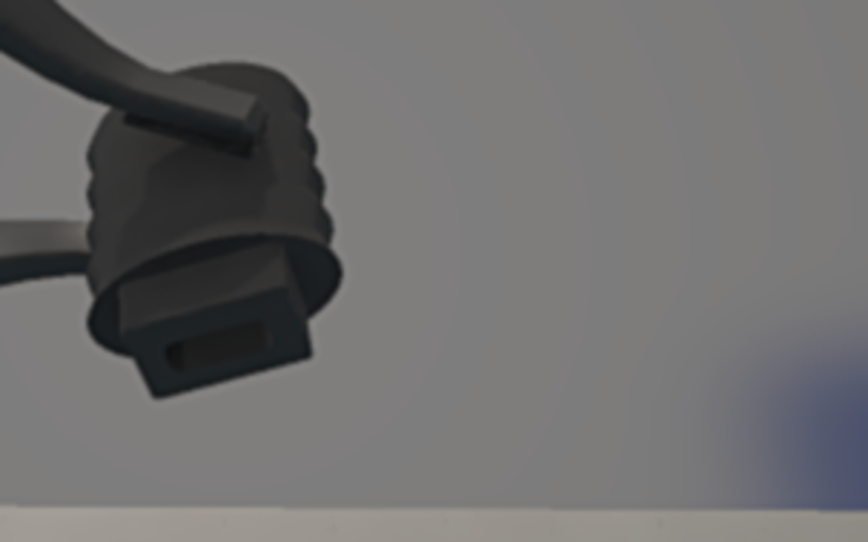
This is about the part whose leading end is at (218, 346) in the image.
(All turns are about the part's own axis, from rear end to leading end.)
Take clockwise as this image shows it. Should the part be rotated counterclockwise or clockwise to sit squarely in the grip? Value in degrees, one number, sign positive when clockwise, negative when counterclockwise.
+24.2
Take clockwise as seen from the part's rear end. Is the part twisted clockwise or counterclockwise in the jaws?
Clockwise
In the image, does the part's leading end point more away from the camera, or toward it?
Toward
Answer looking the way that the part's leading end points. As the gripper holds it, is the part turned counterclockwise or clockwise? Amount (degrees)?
Clockwise, 24.2°
